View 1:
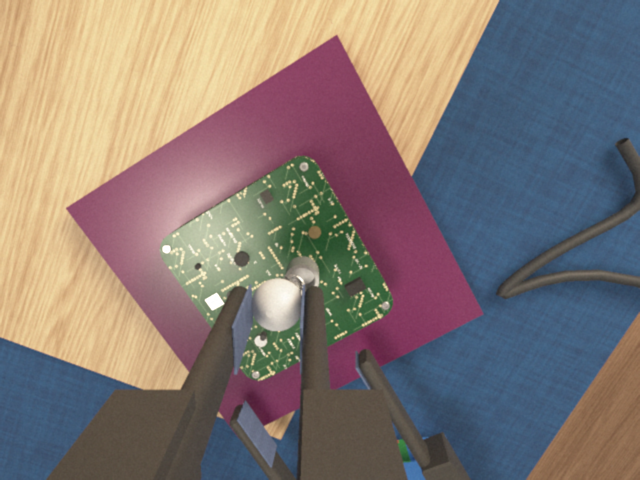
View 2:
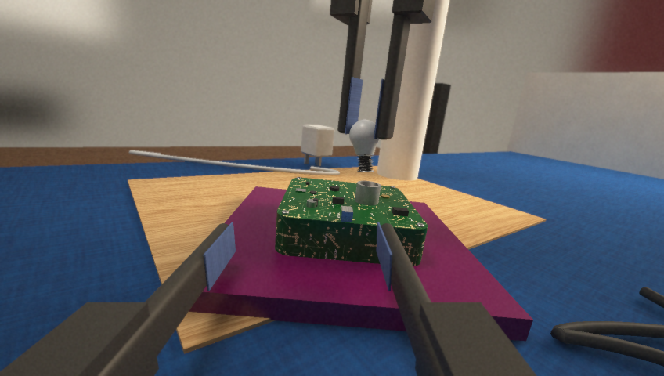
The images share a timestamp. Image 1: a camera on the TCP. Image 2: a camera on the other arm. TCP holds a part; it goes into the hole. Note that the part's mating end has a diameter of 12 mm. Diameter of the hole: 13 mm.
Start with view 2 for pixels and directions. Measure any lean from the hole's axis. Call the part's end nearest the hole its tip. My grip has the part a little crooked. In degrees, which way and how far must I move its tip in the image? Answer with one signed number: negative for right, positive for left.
9°
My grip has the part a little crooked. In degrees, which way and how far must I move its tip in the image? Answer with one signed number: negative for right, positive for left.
9°
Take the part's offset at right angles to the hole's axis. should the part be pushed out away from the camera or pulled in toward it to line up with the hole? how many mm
pulled in toward the camera, 1.5 mm
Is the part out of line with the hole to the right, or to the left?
left
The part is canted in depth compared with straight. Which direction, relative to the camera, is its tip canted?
Toward the camera
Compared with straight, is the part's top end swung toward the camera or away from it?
The top end is swung away from the camera.
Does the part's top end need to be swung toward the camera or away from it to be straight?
The top end needs to be swung toward the camera.
